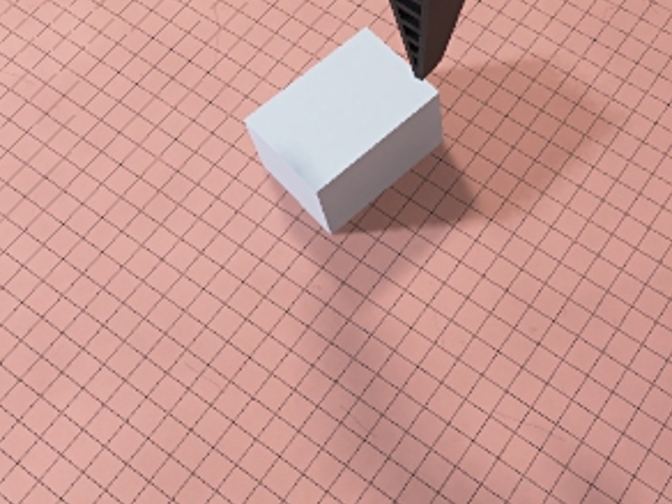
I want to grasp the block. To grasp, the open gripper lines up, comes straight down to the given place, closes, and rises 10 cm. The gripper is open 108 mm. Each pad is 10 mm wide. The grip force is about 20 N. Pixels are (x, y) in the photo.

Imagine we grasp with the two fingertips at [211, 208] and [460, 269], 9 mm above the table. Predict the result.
A finger catches its edge, and pushes it aside.
